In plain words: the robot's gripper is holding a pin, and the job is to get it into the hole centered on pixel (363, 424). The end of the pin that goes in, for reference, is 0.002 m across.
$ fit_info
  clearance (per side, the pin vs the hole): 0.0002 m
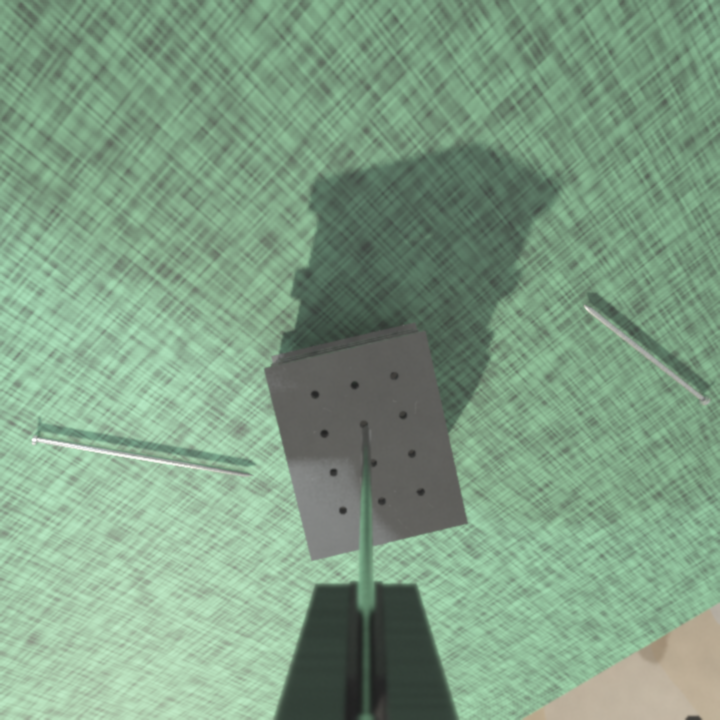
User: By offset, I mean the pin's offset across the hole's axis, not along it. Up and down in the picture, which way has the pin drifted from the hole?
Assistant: Up

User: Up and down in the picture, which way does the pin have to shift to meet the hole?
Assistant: Down

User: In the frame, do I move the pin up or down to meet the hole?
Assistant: down

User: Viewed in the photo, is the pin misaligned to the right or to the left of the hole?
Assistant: Left

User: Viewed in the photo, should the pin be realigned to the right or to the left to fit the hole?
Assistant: Right

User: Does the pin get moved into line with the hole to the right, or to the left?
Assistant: right

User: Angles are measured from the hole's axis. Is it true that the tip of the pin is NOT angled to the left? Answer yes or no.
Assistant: yes

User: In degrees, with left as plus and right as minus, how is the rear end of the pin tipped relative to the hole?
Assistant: +2°

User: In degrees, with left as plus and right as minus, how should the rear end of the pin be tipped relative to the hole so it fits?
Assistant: -2°

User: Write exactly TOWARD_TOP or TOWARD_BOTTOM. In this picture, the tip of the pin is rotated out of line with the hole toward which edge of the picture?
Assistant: TOWARD_TOP

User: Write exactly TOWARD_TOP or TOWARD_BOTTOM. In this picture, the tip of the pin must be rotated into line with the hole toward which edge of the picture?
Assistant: TOWARD_BOTTOM
